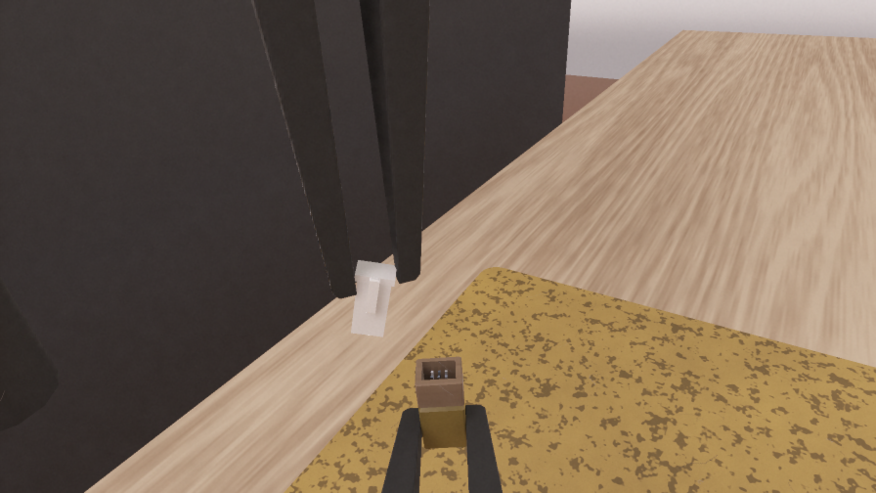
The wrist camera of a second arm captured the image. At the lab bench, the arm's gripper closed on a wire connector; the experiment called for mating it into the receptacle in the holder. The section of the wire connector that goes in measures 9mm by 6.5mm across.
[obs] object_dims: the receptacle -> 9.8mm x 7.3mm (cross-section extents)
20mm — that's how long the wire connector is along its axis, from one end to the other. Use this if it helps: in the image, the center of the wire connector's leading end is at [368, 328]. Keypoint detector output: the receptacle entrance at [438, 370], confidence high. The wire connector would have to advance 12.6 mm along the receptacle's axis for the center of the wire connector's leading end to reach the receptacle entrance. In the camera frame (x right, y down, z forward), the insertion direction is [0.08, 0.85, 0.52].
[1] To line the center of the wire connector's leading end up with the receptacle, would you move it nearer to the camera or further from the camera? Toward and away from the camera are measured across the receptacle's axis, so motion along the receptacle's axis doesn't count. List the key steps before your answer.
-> Tip at [368, 328], receptacle at [438, 370]
Gap along the axis ≈ 12.6 mm
Pushed straight in, it lands at [374, 361]
Its miss has a component of 19.9 px further from the camera
Scale that way ≈ 2.4 px/mm
Offset = 19.9 / 2.4 = 8.3 mm
=> nearer
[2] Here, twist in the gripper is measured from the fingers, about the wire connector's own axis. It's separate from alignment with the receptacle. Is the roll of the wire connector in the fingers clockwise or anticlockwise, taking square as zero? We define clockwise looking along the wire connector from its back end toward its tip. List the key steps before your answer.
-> Across its tip, its midline runs from [352, 326] to [383, 330]
Square in the fingers, that would run from [352, 329] to [383, 326]
So it's rolled about 20° clockwise
=> clockwise
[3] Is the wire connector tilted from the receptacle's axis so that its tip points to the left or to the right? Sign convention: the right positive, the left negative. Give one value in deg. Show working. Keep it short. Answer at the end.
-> Tip at [368, 328]
20 mm back along its center line: [376, 270]
If it were straight, that would be at [356, 269]
The difference has a component of 19.4 px to the right
At about 3.82 px/mm, that's 19.4 / 3.82 = 5.1 mm
Its back end leans asin(5.1 / 20) = 15° that way, so its tip points to the left
=> -15
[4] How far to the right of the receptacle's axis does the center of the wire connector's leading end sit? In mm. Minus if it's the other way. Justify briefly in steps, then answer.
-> Tip at [368, 328], receptacle at [438, 370]
Gap along the axis ≈ 12.6 mm
Pushed straight in, it lands at [374, 361]
Its miss has a component of 61.8 px to the left
Scale that way ≈ 3.45 px/mm
Offset = 61.8 / 3.45 = 17.9 mm
=> -17.9
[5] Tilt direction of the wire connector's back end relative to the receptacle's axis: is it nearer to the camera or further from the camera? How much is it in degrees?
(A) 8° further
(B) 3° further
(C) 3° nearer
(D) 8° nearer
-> C
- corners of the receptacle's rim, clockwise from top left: [422, 362], [455, 360], [455, 378], [421, 380]
